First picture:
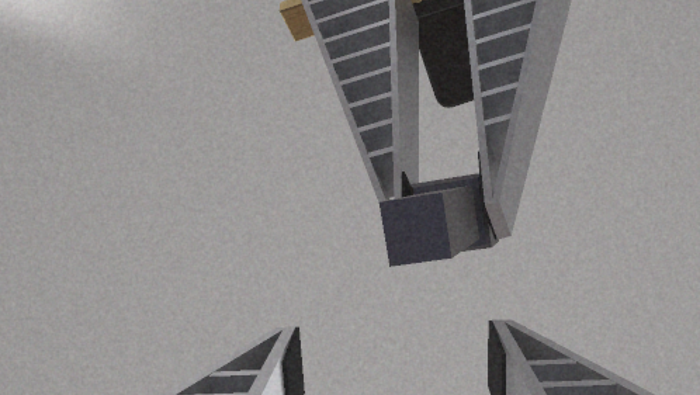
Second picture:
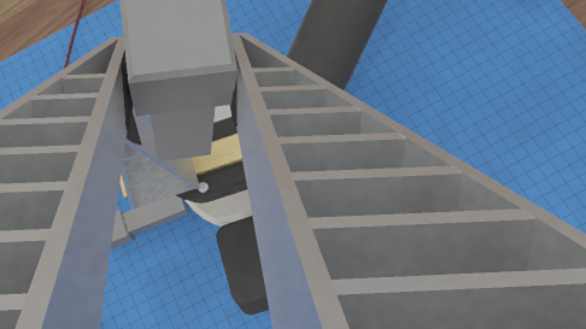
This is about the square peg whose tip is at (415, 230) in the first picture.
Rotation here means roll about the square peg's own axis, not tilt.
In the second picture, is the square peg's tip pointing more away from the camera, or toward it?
away

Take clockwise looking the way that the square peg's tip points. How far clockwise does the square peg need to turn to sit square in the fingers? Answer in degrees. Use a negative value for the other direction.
5
